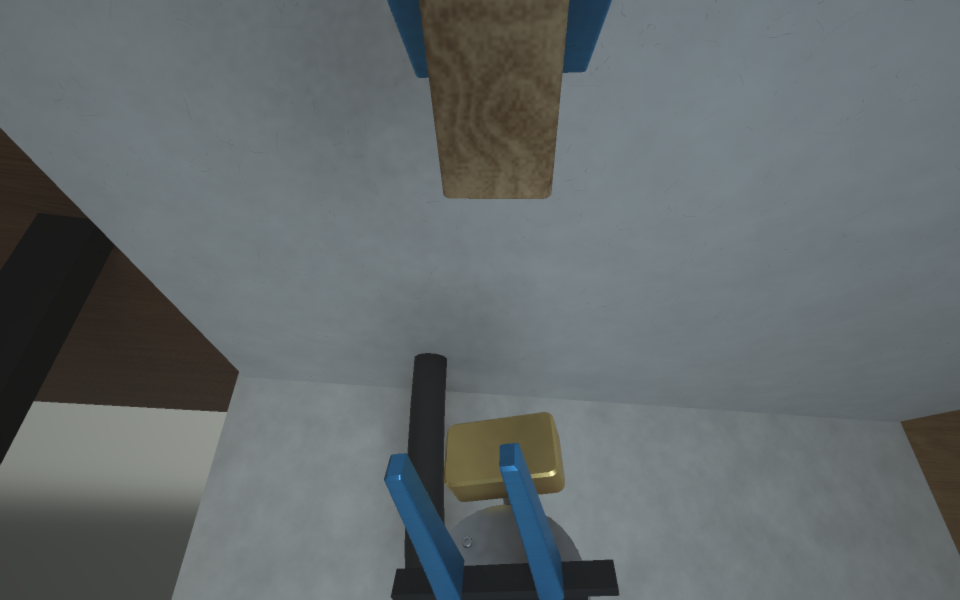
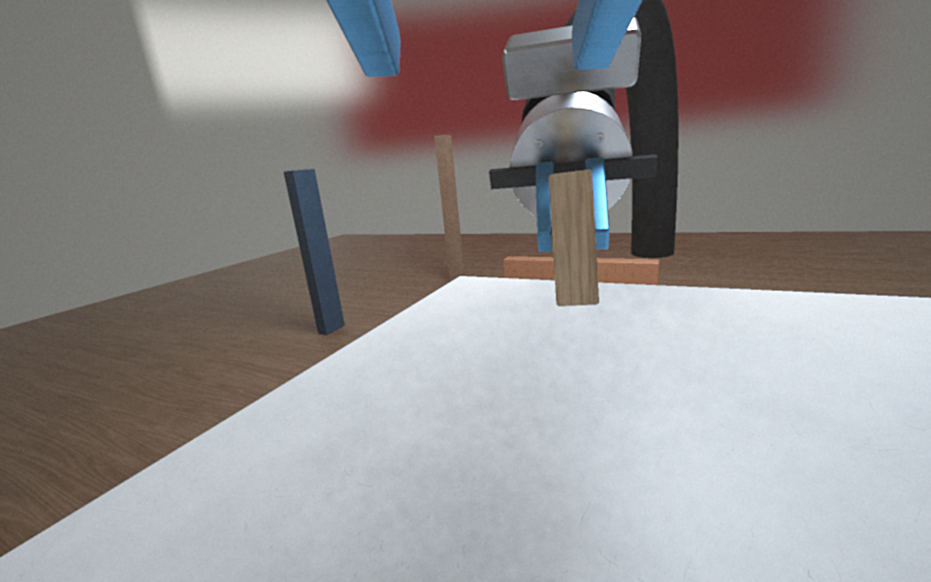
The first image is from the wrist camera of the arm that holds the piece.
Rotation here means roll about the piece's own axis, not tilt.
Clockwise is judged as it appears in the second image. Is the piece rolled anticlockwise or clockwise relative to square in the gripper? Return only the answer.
Anticlockwise

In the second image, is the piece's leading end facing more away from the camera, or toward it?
Toward

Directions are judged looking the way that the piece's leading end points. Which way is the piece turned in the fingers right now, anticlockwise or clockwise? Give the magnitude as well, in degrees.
2° clockwise

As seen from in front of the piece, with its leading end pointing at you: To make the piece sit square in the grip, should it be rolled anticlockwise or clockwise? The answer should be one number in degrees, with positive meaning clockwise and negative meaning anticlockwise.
2

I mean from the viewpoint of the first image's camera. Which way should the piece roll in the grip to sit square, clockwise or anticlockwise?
Anticlockwise
